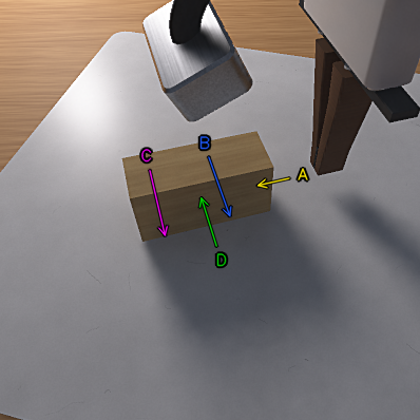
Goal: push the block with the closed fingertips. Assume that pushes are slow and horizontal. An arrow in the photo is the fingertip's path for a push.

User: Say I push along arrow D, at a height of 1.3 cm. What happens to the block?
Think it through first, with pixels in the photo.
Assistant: The push goes from [216, 246] to [201, 198].
In the photo, it goes mostly up.
The center of mass is at [200, 186]. Projected to the push's height, it's at [200, 194].
The push's line passes through the center of mass.
Pushing up, through the center of mass, slides it with almost no turn.
Answer: It slides along with almost no turn.
